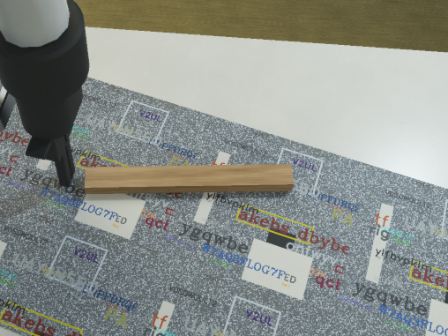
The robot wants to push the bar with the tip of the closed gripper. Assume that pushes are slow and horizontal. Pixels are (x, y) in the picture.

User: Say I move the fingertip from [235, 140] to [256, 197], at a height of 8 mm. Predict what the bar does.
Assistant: It slides, and turns clockwise by about 20° (seen from above).
